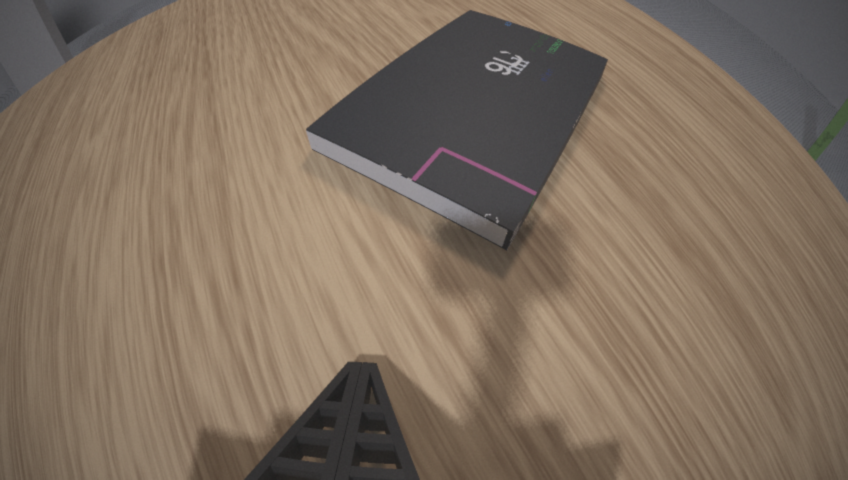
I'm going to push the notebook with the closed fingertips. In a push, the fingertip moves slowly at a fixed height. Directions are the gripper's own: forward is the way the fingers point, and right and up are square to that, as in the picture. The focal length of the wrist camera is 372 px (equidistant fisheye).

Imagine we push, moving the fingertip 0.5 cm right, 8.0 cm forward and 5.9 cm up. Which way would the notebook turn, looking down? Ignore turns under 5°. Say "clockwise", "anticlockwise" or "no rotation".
clockwise

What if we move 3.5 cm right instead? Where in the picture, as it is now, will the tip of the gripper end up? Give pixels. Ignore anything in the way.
(484, 371)

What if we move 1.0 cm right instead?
(398, 371)
